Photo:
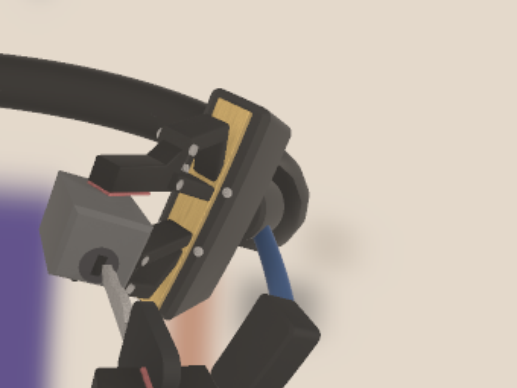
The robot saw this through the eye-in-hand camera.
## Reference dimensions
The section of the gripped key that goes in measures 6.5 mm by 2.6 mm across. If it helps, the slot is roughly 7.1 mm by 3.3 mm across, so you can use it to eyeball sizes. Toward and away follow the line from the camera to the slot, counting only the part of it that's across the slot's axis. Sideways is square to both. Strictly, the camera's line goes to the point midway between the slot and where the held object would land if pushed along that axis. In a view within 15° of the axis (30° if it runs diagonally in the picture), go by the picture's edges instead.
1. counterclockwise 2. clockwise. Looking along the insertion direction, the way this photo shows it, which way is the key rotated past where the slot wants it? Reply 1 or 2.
1
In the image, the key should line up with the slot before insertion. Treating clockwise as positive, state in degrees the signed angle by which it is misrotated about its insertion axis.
-13°
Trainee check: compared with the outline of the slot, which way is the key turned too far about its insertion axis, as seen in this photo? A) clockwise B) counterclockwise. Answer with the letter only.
B
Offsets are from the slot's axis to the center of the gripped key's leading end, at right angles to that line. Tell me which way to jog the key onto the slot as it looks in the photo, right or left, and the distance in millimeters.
Left, 2 millimeters
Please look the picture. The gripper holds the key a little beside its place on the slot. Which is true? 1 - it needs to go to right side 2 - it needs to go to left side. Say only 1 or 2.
2
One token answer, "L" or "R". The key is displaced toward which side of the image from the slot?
R
